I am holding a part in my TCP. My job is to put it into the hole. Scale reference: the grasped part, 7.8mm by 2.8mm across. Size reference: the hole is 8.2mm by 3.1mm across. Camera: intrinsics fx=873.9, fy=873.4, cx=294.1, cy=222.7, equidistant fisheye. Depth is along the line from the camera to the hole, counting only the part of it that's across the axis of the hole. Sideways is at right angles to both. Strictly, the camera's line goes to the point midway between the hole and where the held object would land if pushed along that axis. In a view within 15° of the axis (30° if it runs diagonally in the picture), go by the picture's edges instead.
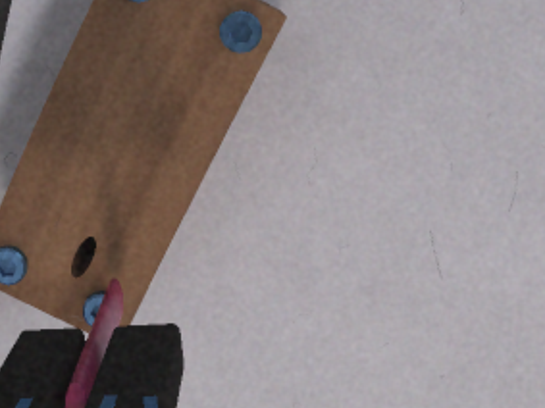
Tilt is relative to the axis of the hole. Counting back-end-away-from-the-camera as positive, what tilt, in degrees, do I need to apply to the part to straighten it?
5 degrees
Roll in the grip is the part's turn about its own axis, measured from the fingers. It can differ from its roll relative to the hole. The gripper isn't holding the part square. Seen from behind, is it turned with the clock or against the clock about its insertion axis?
It's turned with the clock.
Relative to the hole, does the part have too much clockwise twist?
No.
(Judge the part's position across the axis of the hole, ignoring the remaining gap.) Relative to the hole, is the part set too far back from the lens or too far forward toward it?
Too far back from the lens, 1.5 mm.
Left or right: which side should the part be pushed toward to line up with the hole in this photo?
left
